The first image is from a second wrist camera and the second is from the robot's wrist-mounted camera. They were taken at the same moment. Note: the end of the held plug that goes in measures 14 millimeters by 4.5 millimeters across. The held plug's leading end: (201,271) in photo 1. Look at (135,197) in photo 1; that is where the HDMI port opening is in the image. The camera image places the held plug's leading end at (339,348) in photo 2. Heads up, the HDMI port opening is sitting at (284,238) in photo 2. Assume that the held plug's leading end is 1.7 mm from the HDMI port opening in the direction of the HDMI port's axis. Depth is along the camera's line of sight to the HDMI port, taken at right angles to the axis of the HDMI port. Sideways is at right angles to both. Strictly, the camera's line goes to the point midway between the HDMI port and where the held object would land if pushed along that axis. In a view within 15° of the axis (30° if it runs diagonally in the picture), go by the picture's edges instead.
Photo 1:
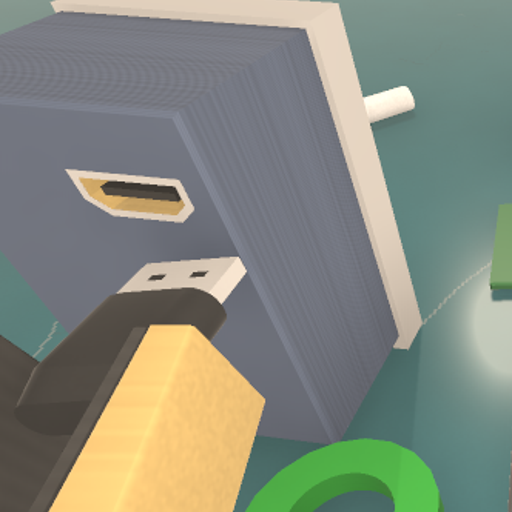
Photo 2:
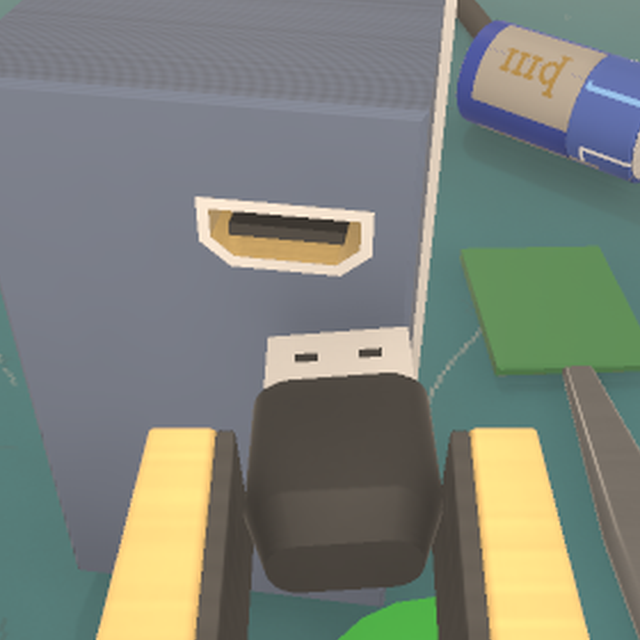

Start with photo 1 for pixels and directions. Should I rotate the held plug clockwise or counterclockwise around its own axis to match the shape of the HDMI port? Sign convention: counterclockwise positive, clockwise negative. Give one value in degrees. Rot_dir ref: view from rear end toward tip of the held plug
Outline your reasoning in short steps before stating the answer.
Across its tip, its midline runs from (193,259) to (208,283)
Matched to the HDMI port, that would run from (194,259) to (206,283)
So it's rolled about 6° counterclockwise
Answer: -6
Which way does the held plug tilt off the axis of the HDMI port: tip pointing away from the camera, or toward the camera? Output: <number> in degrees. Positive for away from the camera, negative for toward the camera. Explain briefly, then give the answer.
If it were straight, the held plug would be seen about 55° from end-on
It's seen about 47° from end-on
Its rear end leans 55 - 47 = 8° toward the camera, so its tip points away from the camera
Answer: 8
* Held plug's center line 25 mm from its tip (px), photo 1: (94,392)
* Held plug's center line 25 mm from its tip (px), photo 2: (344,529)
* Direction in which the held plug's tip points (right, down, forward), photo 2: [-0.02, -0.63, 0.77]
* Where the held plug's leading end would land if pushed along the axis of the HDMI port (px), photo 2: (341,338)
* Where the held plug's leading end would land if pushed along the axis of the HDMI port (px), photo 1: (207,264)
